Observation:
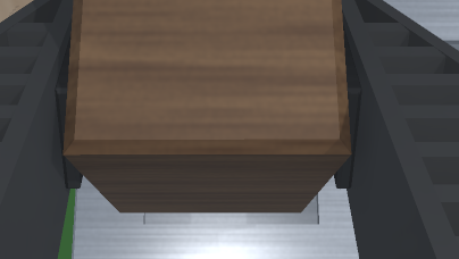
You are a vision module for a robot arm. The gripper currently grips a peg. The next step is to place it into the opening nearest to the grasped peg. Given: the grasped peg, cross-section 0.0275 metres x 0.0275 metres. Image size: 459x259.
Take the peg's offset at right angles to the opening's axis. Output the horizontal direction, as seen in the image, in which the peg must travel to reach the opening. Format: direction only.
right

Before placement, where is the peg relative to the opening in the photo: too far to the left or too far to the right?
It's too far to the left.
